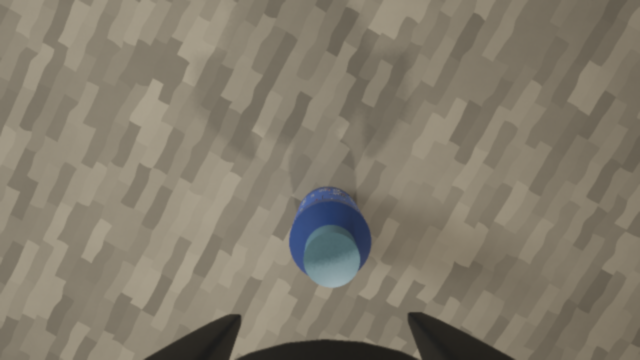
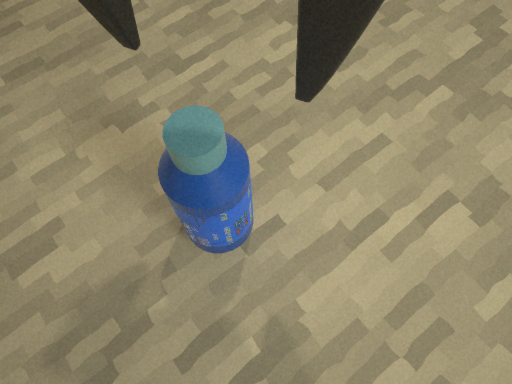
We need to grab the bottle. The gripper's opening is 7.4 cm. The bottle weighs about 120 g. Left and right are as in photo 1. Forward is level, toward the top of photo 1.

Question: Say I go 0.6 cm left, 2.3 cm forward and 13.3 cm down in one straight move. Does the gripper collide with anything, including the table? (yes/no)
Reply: yes
